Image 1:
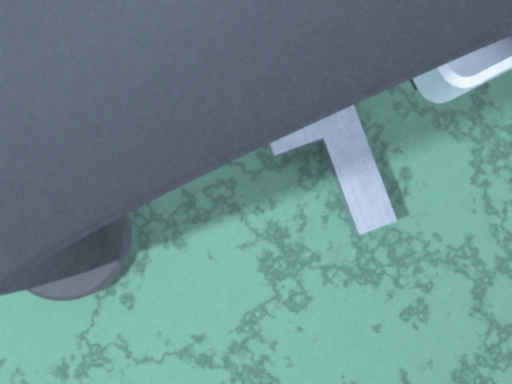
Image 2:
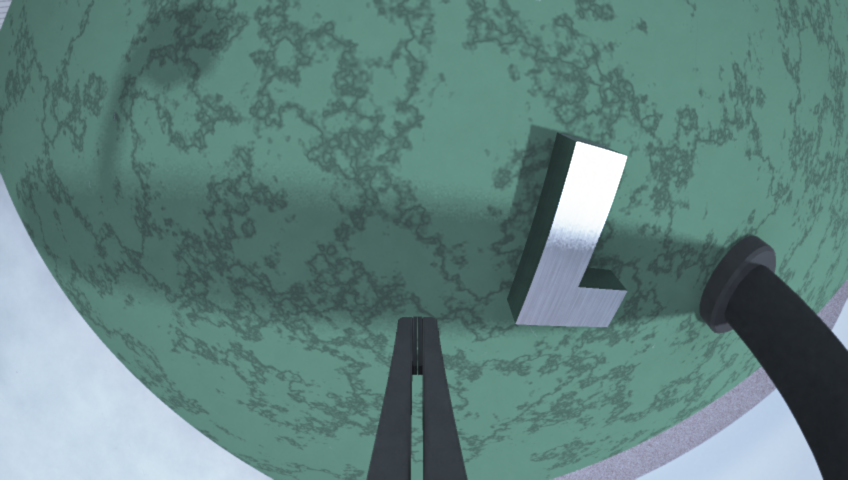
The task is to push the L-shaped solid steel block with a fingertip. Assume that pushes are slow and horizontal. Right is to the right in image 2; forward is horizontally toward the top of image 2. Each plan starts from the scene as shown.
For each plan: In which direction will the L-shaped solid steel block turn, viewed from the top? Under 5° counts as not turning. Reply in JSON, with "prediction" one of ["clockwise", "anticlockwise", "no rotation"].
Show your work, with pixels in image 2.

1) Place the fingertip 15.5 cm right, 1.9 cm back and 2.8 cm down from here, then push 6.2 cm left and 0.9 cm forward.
Center of mass: [569, 255]
Path: [661, 296] to [587, 291]
Looking along the push, its line passes 1.8 cm left of the center of mass.
Pushing on the left turns it clockwise.
Answer: {"prediction": "clockwise"}

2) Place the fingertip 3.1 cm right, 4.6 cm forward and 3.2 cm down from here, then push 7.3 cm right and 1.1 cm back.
Center of mass: [569, 255]
Path: [488, 189] to [622, 214]
Looking along the push, its line passes 2.9 cm left of the center of mass.
Pushing on the left turns it clockwise.
Answer: {"prediction": "clockwise"}

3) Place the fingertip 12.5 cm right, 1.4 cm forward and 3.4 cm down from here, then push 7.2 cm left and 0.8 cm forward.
Center of mass: [569, 255]
Path: [638, 247] to [527, 235]
Looking along the push, its line passes 0.9 cm right of the center of mass.
Pushing on the right turns it counterclockwise.
Answer: {"prediction": "anticlockwise"}

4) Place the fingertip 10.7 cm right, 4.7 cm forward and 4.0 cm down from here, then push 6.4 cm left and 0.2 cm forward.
Center of mass: [569, 255]
Path: [623, 188] to [510, 177]
Looking along the push, its line passes 3.8 cm right of the center of mass.
Pushing on the right turns it counterclockwise.
Answer: {"prediction": "anticlockwise"}

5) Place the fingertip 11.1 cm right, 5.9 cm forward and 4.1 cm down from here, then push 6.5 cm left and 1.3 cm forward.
Center of mass: [569, 255]
Path: [631, 166] to [519, 129]
Looking along the push, its line passes 5.4 cm right of the center of mass.
Pushing on the right turns it counterclockwise.
Answer: {"prediction": "anticlockwise"}

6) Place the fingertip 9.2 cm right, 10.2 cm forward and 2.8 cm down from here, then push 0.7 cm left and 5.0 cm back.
Center of mass: [569, 255]
Path: [628, 79] to [601, 184]
Looking along the push, its line passes 0.1 cm right of the center of mass.
That leaves almost no lever to turn it.
Answer: {"prediction": "no rotation"}

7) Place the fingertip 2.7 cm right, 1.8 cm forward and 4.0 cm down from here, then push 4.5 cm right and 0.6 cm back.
Center of mass: [569, 255]
Path: [473, 237] to [554, 248]
Looking along the push, its line passes 0.1 cm left of the center of mass.
That leaves almost no lever to turn it.
Answer: {"prediction": "no rotation"}

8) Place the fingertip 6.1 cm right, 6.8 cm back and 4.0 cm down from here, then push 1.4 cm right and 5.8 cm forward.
Center of mass: [569, 255]
Path: [512, 352] to [551, 280]
The line of the push goes through the center of mass.
That leaves almost no lever to turn it.
Answer: {"prediction": "no rotation"}
